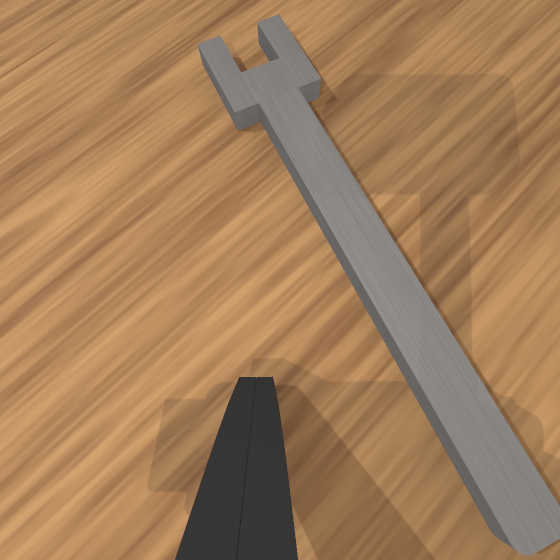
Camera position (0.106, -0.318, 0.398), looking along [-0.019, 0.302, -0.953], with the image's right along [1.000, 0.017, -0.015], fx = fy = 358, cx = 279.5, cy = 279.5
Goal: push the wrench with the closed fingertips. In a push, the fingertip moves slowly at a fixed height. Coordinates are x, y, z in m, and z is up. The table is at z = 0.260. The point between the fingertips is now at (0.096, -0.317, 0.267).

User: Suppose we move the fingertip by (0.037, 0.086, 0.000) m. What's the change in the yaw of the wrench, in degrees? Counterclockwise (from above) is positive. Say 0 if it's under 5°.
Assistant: 0

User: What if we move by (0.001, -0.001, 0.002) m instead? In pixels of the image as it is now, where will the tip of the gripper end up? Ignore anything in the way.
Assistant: (260, 392)

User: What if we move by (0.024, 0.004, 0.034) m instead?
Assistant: (338, 373)
